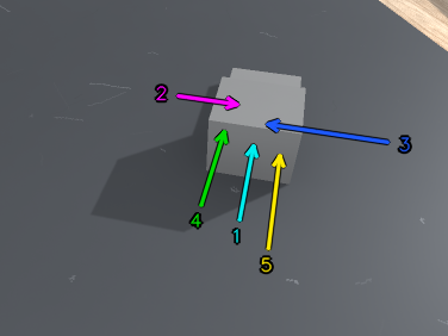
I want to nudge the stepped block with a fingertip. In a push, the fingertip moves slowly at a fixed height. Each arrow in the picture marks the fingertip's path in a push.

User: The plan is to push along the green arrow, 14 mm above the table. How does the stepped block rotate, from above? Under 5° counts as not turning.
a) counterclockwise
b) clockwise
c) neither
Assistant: b
